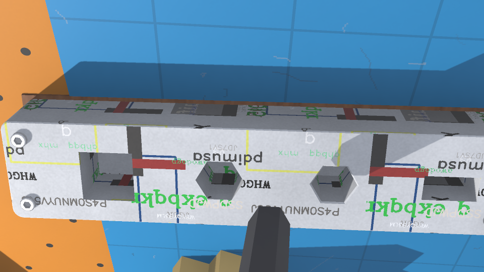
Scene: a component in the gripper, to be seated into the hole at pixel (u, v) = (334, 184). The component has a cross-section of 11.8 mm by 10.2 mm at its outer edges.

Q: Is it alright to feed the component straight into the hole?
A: Not yet. Swing the component's back end 2° right and 3° away from the camera, pivoting on its leading end. Move the component 19.4 mm right and 3.4 mm toward the camera. Then push it straight in.
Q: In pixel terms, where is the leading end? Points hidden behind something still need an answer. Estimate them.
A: (269, 223)
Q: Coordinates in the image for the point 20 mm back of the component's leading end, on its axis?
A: (264, 260)
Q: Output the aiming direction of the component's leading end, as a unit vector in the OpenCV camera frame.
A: [0.10, -0.33, 0.94]
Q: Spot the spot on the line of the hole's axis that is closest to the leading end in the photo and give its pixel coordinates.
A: (338, 207)
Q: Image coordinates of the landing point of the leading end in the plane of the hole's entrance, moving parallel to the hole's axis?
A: (269, 199)
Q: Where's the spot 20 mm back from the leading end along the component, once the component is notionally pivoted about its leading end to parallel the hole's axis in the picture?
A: (268, 264)
